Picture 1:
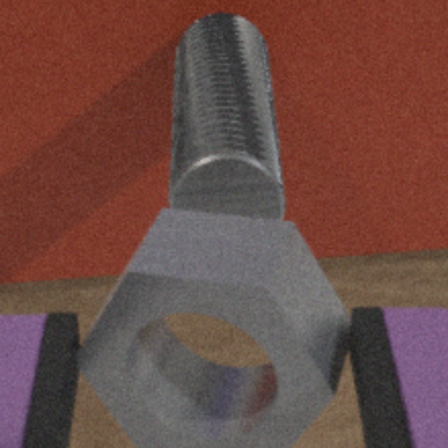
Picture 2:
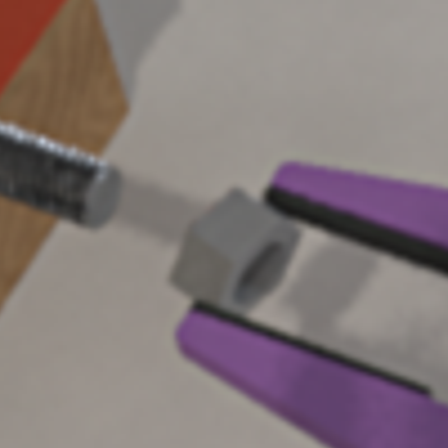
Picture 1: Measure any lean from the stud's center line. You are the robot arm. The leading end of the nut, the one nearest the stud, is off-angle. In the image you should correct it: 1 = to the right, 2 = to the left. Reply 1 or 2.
2

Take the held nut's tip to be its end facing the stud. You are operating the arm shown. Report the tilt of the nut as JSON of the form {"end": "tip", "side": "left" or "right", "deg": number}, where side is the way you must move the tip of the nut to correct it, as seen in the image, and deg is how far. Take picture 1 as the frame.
{"end": "tip", "side": "left", "deg": 14.7}

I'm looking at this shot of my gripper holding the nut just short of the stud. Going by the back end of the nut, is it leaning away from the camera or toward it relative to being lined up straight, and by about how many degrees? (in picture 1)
Away from the camera, 5.3°

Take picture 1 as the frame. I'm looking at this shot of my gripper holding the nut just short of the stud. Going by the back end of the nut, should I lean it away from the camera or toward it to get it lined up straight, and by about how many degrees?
Toward the camera, 5.3°

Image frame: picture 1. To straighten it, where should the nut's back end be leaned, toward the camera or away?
It should be leaned toward the camera.
